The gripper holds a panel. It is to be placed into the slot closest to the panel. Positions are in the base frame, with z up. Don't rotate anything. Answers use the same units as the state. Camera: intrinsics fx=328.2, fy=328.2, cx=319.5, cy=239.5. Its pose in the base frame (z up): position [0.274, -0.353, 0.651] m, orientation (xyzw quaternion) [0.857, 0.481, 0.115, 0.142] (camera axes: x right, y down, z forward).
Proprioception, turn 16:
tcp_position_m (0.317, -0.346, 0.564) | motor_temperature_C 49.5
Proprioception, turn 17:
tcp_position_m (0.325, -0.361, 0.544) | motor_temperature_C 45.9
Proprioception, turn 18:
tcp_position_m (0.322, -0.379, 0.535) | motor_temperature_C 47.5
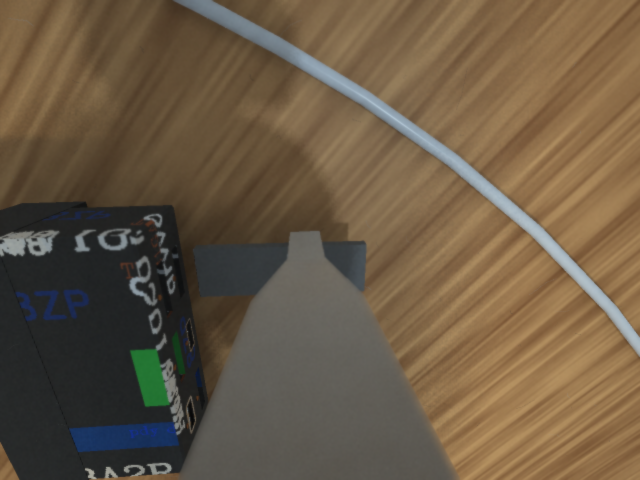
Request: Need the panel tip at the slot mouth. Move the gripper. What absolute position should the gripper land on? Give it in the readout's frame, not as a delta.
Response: (0.319, -0.388, 0.531)
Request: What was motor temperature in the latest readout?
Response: 47.5 C
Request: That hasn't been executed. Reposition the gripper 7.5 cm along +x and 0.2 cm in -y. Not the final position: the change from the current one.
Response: (0.075, -0.002, 0.000)
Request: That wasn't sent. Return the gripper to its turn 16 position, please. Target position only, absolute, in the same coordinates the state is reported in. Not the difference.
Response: (0.317, -0.346, 0.564)
